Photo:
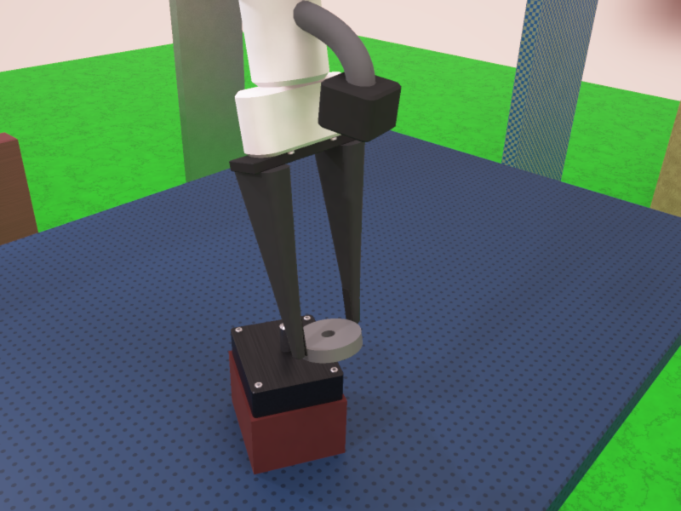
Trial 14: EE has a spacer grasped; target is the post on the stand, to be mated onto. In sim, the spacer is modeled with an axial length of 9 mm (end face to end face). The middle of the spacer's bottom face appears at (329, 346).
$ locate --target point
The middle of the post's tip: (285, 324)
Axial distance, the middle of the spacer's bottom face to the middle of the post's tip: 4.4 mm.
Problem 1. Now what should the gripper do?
Swing the spacer's top 8 degrees right and 9 degrees closer to the camera, pivoting on its bottom. Move the spacer 29 mm left and 31 mm farther from the camera. Then guide it straight on.
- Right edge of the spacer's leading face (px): (362, 342)
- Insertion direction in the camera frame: [-0.03, 0.87, 0.49]
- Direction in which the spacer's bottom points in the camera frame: [0.12, 0.93, 0.36]
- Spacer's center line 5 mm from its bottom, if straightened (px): (330, 340)
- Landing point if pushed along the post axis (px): (329, 351)
